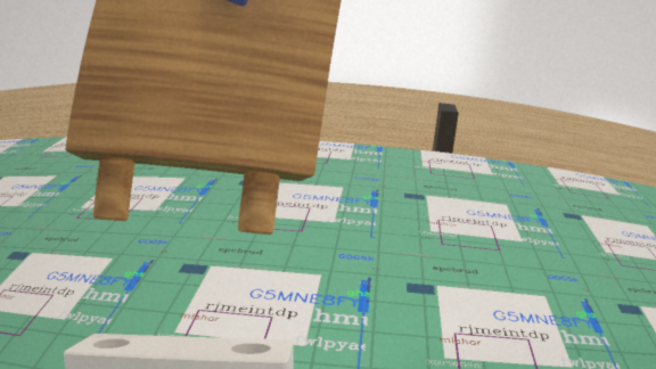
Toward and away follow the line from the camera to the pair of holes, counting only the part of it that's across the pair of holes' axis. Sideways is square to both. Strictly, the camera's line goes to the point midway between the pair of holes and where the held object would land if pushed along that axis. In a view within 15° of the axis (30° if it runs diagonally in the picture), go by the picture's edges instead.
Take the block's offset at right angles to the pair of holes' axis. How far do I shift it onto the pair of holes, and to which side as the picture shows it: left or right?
2 mm to the left
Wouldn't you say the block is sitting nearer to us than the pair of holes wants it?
No
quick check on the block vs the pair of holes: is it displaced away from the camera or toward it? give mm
away from the camera, 4 mm
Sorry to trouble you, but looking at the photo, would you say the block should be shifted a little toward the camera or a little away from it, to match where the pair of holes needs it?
toward
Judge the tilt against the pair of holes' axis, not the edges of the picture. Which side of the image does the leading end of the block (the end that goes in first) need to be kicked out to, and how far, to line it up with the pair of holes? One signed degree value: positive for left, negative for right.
-6°
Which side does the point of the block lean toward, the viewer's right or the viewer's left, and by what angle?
The viewer's left, 6°
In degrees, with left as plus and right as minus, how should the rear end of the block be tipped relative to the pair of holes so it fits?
+6°
